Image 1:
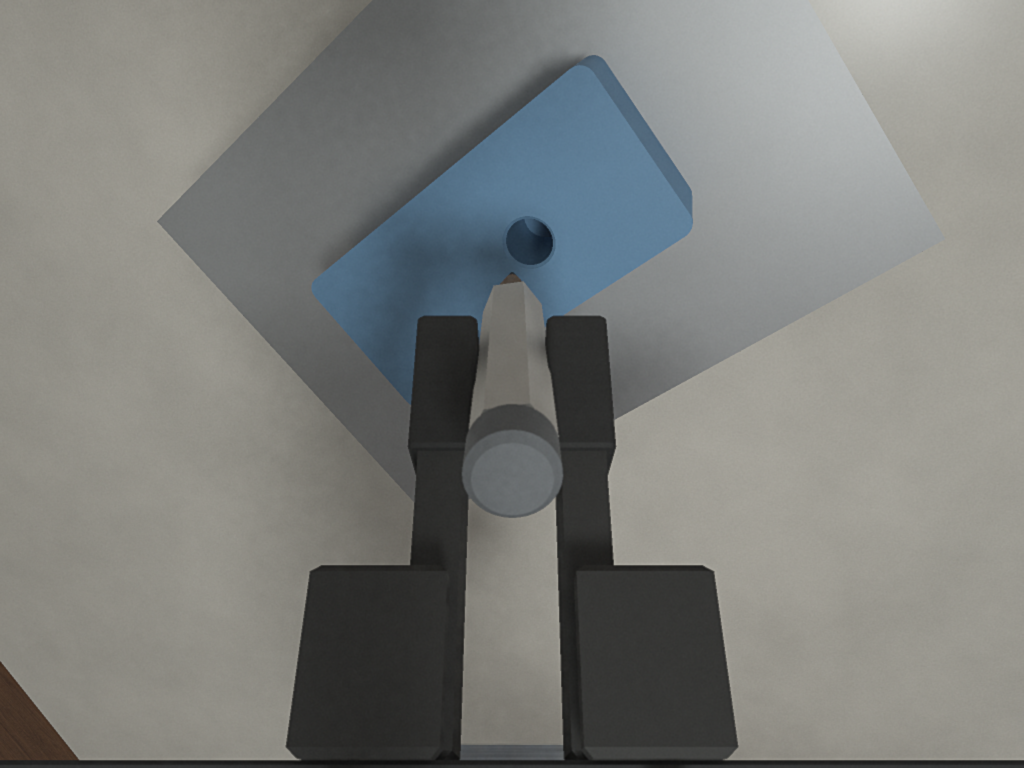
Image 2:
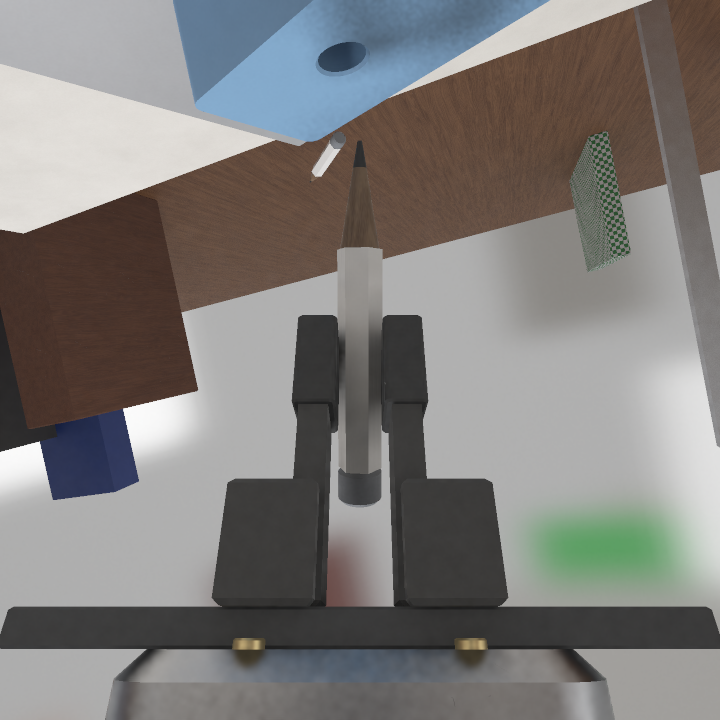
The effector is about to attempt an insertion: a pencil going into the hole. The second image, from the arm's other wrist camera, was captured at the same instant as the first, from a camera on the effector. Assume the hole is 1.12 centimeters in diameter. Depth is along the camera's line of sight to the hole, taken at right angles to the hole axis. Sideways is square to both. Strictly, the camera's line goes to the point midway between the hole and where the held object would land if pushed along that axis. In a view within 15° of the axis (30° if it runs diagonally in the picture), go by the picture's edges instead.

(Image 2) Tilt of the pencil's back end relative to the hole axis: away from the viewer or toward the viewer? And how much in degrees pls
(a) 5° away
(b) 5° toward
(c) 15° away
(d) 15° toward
a
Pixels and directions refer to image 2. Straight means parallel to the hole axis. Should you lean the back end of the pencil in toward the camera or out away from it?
toward
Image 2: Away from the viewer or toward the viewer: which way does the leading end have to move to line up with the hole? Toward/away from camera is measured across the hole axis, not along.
away
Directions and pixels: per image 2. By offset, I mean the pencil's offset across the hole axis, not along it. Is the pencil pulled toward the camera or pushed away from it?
pulled
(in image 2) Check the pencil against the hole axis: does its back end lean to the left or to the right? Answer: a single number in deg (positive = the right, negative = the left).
-12
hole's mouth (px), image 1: (528, 243)
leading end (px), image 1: (512, 274)
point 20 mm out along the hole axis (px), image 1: (511, 271)
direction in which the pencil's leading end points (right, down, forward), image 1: [0.00, -0.39, 0.92]
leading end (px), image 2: (359, 141)
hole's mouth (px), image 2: (342, 60)
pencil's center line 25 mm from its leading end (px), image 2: (359, 253)
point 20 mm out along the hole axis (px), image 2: (360, 147)
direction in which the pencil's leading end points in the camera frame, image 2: [0.00, -0.99, -0.12]
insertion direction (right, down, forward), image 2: [-0.20, -0.98, -0.02]
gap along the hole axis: 19.0 mm
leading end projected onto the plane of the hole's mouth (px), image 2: (342, 57)
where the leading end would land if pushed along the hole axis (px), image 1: (528, 246)
